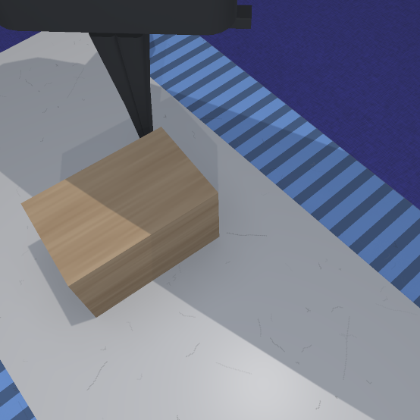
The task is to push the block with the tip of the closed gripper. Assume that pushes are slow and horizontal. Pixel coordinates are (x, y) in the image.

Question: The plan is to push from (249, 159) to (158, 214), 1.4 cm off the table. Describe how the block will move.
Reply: It slides along with almost no turn.
